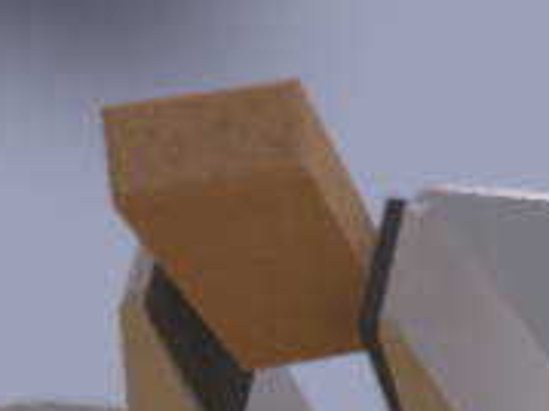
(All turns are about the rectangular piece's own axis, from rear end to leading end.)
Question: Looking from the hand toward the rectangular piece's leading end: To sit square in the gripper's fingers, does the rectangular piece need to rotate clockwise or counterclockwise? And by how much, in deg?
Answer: counterclockwise, 17°
